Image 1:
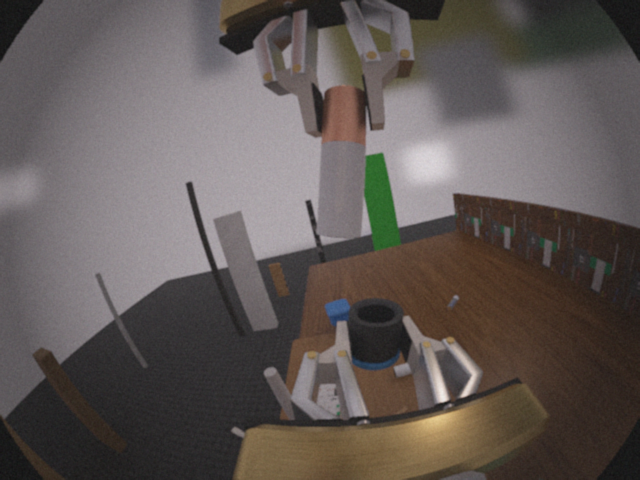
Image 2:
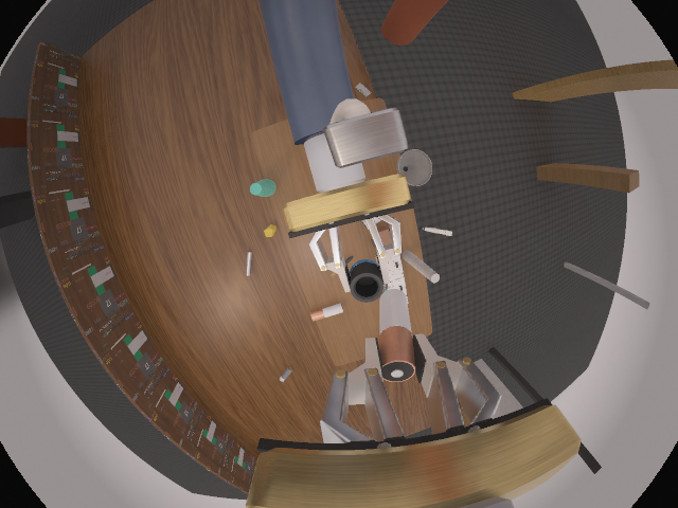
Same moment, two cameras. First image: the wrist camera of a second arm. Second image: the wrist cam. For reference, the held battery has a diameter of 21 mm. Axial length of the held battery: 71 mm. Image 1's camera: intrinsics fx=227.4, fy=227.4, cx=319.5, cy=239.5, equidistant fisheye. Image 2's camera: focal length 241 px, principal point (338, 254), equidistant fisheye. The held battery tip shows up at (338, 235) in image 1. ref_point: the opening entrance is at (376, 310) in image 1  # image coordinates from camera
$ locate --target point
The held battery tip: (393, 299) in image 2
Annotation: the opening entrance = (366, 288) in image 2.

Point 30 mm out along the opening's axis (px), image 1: (378, 263)
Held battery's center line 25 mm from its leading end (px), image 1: (341, 181)
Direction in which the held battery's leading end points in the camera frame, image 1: [-0.05, 0.99, 0.16]
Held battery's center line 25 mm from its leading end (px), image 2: (394, 320)
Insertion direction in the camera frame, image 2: [0.07, -0.34, 0.94]
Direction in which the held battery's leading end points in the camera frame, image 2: [0.14, -0.43, 0.89]
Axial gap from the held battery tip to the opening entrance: 49 mm
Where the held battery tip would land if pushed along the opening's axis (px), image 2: (386, 273)
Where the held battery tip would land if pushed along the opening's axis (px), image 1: (340, 324)

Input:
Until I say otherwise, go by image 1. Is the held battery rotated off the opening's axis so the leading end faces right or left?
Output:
Left

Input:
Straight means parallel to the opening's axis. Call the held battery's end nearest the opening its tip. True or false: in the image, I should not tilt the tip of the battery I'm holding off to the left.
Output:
True

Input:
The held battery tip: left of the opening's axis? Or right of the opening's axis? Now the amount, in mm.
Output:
20 mm left

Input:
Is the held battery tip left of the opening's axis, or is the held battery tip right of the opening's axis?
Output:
Left

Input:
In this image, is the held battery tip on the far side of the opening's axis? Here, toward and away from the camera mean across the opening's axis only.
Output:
No

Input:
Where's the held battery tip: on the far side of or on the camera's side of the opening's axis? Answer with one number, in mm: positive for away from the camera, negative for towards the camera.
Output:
-14

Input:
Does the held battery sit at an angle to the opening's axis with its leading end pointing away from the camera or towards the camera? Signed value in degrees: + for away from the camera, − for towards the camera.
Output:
-5

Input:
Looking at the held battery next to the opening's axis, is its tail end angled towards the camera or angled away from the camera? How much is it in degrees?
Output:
5° away
